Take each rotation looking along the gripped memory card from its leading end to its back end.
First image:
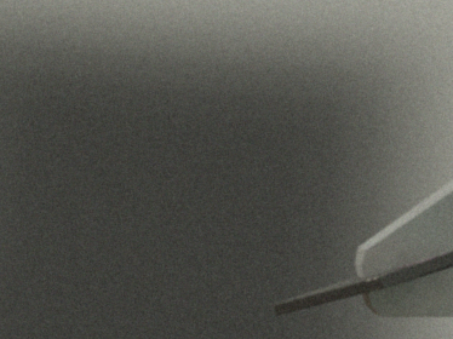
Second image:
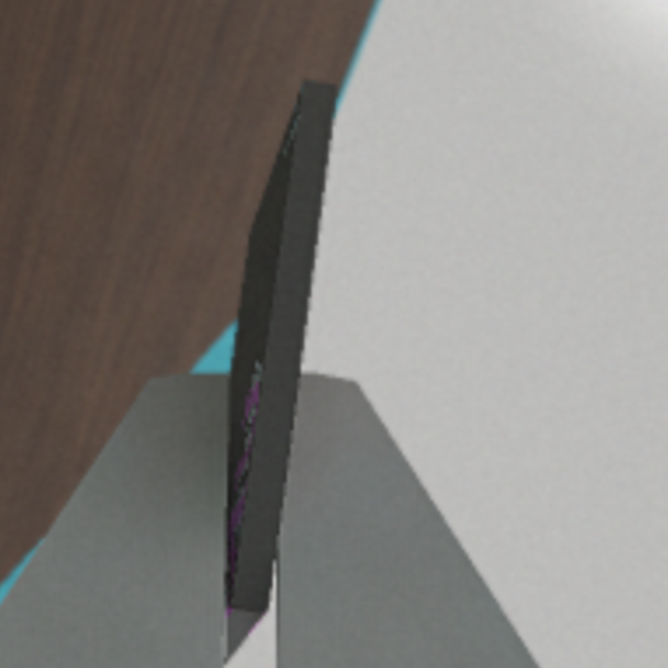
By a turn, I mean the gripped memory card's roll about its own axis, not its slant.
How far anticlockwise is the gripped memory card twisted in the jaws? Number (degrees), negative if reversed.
8

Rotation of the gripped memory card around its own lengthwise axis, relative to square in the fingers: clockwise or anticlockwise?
Anticlockwise
